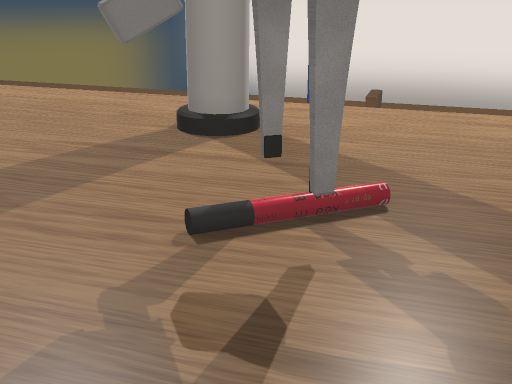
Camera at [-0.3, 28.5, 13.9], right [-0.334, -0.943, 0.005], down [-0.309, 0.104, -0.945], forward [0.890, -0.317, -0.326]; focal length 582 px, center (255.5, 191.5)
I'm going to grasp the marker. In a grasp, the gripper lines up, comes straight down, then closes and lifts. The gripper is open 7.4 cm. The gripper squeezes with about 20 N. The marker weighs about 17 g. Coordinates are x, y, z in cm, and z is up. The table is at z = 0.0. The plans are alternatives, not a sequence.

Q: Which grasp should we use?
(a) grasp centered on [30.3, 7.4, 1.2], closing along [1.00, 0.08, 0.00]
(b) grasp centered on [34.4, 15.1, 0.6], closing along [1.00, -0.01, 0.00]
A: (b)

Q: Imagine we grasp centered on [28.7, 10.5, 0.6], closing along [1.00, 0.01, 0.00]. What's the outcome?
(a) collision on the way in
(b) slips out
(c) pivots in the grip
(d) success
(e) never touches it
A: a

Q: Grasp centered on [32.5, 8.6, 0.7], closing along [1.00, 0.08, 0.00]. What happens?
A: It's held firmly, and lifts cleanly.

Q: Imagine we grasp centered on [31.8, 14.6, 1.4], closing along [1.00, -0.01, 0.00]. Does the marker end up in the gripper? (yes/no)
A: no

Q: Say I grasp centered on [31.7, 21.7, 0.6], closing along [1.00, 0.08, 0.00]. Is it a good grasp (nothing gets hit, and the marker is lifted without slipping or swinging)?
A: Yes

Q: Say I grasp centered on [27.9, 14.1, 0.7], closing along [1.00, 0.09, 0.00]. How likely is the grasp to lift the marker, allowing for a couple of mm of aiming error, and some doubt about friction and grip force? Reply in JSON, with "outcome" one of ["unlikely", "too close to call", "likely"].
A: {"outcome": "unlikely"}

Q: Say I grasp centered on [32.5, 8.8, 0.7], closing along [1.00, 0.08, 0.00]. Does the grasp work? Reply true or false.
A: true

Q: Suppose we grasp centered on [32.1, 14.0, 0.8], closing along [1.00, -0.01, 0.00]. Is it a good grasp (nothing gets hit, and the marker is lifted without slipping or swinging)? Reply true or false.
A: true
